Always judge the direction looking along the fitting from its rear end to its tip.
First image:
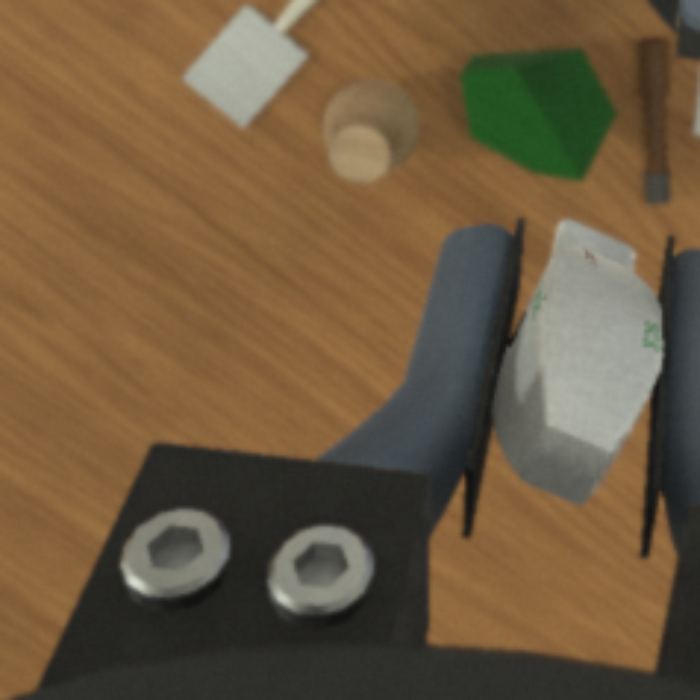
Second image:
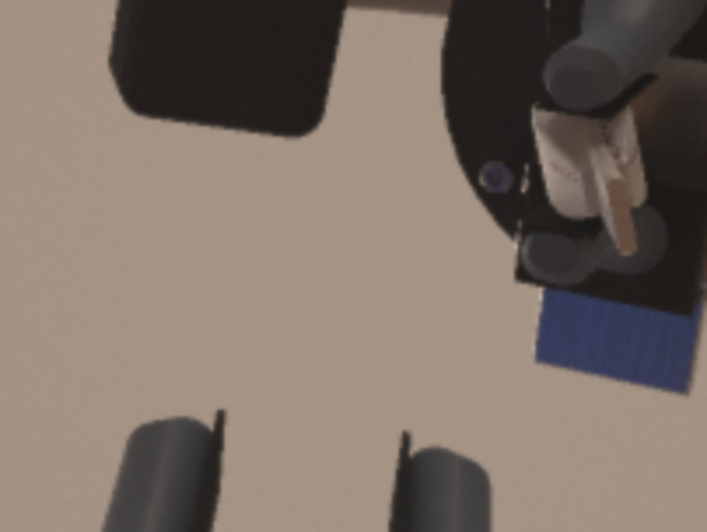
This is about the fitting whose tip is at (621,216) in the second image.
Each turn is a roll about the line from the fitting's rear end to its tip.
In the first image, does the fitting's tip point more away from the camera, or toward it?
away

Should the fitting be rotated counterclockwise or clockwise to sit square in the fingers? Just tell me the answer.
counterclockwise
